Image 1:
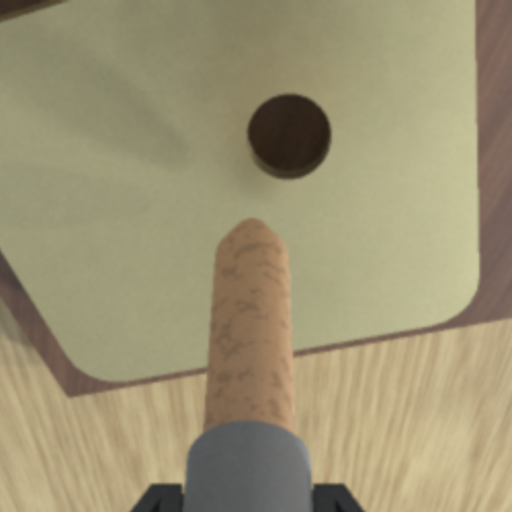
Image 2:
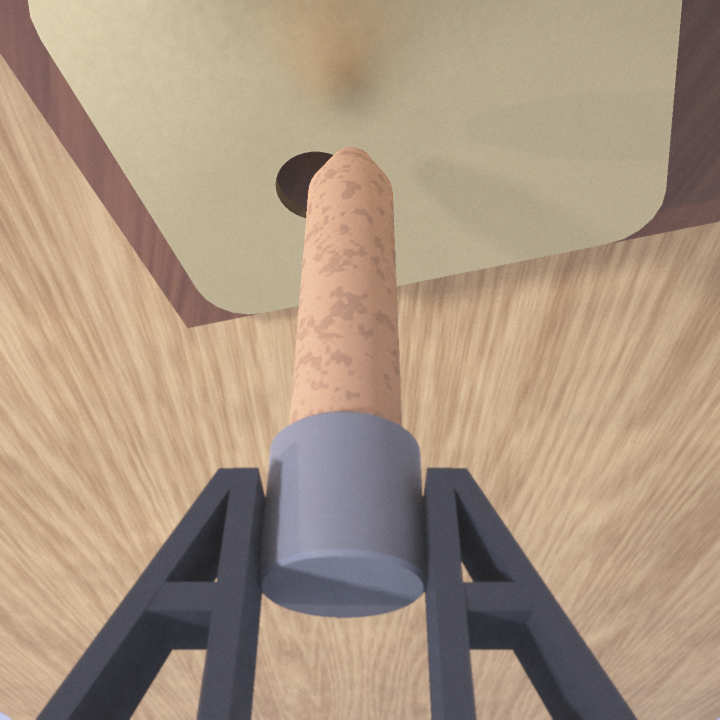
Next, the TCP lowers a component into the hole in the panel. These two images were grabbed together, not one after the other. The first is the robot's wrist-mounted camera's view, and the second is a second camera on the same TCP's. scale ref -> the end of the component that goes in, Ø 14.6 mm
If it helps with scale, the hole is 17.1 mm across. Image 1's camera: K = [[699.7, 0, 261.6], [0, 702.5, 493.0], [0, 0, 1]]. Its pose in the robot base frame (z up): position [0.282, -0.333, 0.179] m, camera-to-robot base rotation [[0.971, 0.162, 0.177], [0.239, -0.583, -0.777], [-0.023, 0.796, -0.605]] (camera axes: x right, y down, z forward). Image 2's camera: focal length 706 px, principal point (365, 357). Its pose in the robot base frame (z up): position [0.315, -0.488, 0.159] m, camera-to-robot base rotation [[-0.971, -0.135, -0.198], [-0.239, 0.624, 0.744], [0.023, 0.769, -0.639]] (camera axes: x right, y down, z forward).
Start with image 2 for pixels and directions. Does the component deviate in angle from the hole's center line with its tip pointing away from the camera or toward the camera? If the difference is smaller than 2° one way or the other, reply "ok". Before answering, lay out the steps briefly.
Tip at (351, 164)
50 mm back along its center line: (346, 384)
If it were straight, that would be at (355, 383)
The difference has a component of 1.3 px away from the camera
At about 4.49 px/mm, that's 1.3 / 4.49 = 0.3 mm
Its back end leans asin(0.3 / 50) = 0° that way
Answer: ok

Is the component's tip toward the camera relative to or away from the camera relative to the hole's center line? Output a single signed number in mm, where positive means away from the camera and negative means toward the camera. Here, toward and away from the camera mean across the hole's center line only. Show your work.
Image 2: tip at (351, 164), hole at (317, 187)
Image 1: tip at (252, 234), hole at (288, 138)
Let g be the gap along the axis, d the offset away from image 2's camera, and s the offset to the right in image 2
s ≈ 6.5 mm
In image 2 it looks -4.3 mm out along the axis: 0.6 g + 0.8 d - 0.03 s = -4.3
In image 1 it looks 17.4 mm out along the axis: 0.44 g - 0.9 d - 0.07 s = 17.4
Solving: g = 11.9 mm, d = -14.0 mm
Answer: -14.0

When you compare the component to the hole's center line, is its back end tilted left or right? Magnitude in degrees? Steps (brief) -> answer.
Tip at (351, 164)
50 mm back along its center line: (346, 384)
If it were straight, that would be at (355, 383)
The difference has a component of 8.4 px left
At about 7.36 px/mm, that's 8.4 / 7.36 = 1.1 mm
Its back end leans asin(1.1 / 50) = 1° that way, so its tip points right
Answer: Left, 1°

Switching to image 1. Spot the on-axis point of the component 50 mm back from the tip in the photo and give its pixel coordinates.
(249, 410)

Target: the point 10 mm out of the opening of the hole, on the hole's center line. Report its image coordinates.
(288, 164)

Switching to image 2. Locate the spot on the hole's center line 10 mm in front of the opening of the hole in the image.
(316, 218)

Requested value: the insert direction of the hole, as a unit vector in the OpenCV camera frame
[-0.02, -0.77, 0.64]

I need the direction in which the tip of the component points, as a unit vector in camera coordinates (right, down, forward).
[0.00, -0.77, 0.63]

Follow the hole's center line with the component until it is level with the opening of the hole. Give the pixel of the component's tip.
(350, 127)

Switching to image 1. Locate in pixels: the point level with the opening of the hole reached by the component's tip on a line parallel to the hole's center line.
(253, 202)

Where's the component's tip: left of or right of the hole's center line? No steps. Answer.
Left
